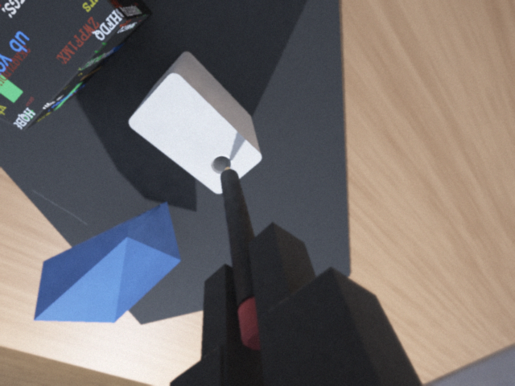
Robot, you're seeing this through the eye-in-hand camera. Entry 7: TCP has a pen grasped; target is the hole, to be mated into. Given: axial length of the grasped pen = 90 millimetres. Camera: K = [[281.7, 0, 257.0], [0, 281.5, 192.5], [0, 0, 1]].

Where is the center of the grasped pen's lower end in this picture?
(227, 166)

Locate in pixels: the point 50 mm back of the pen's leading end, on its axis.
(239, 228)

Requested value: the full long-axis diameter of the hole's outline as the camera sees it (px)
18 px

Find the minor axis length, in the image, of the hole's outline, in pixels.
16 px

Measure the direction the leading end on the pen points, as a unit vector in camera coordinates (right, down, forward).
[-0.17, -0.50, 0.85]

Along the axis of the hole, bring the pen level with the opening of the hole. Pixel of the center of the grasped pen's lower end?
(227, 166)

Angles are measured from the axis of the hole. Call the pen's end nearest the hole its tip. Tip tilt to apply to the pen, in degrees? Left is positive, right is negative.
-4°

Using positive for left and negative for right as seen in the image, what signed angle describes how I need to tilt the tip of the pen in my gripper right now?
-4°

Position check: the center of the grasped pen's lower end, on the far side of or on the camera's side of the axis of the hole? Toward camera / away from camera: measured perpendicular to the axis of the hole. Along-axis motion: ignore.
Far side

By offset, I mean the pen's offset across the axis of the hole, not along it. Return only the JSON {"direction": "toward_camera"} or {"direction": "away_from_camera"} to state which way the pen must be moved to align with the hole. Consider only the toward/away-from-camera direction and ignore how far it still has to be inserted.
{"direction": "toward_camera"}

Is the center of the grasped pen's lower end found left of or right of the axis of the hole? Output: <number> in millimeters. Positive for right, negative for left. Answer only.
2.5

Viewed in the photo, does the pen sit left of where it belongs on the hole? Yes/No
No

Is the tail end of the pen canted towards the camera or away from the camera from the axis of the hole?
Towards
